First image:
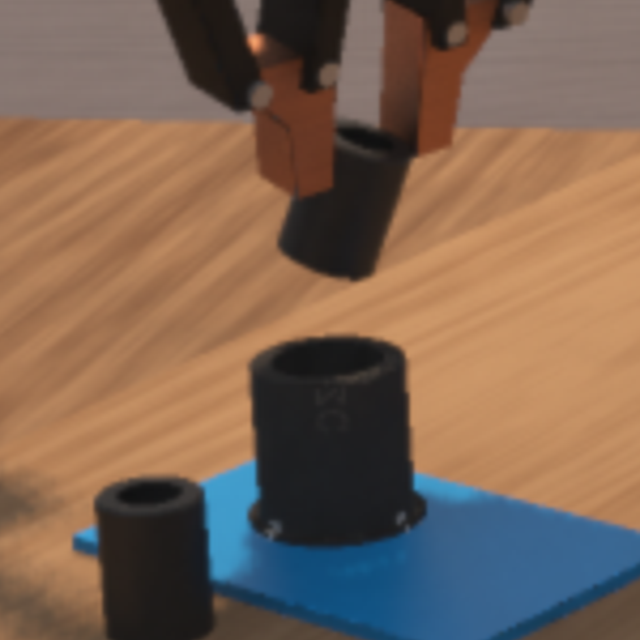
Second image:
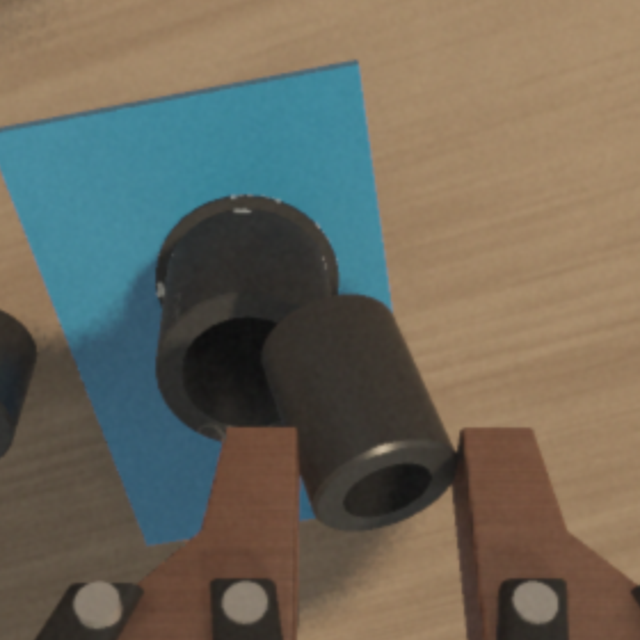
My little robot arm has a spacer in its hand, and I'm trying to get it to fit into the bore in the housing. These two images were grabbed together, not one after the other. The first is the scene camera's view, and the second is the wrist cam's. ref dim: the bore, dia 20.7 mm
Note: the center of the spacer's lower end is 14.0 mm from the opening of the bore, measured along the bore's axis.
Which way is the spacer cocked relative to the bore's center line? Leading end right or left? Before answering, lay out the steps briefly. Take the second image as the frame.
Leading end at (329, 344)
20 mm back along its center line: (376, 462)
If it were straight, that would be at (340, 434)
The difference has a component of 36.5 px right
At about 8.15 px/mm, that's 36.5 / 8.15 = 4.5 mm
Its rear end leans asin(4.5 / 20) = 13° that way, so its leading end points left
So: left
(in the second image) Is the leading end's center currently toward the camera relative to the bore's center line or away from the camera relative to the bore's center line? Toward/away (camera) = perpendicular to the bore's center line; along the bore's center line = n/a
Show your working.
The second image: leading end at (329, 344), bore at (248, 374)
The first image: leading end at (325, 256), bore at (326, 359)
Let g be the gap along the axis, d the offset away from the second image's camera, and s the offset to the right in the second image
s ≈ 12.0 mm
In the second image it looks -4.1 mm out along the axis: 0.56 g + 0.83 d - 0.06 s = -4.1
In the first image it looks 18.9 mm out along the axis: 0.95 g - 0.25 d + 0.19 s = 18.9
Solving: g = 13.9 mm, d = -13.5 mm
So: toward
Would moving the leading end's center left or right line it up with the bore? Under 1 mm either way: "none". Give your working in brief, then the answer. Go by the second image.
Leading end at (329, 344), bore at (248, 374)
Gap along the axis ≈ 14.0 mm
Pushed straight in, it lands at (322, 293)
Its miss has a component of 79.1 px right
Scale that way ≈ 6.62 px/mm
Offset = 79.1 / 6.62 = 11.9 mm
So: left
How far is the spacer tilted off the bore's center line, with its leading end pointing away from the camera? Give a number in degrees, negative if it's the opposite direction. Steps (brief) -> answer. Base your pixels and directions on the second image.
Leading end at (329, 344)
20 mm back along its center line: (376, 462)
If it were straight, that would be at (340, 434)
The difference has a component of 37.0 px away from the camera
At about 6.37 px/mm, that's 37.0 / 6.37 = 5.8 mm
Its rear end leans asin(5.8 / 20) = 17° that way, so its leading end points toward the camera
So: -17
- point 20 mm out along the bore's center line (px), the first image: (319, 253)
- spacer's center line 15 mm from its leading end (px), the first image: (349, 184)
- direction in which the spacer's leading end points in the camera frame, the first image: [-0.28, 0.91, 0.29]
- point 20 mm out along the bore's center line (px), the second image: (248, 455)
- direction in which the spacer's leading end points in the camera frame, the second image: [-0.29, -0.80, 0.53]
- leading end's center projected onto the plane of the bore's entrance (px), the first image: (330, 328)
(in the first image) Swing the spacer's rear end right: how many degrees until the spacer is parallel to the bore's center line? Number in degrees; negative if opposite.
-21
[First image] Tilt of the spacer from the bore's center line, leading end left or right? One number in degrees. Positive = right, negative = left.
-21
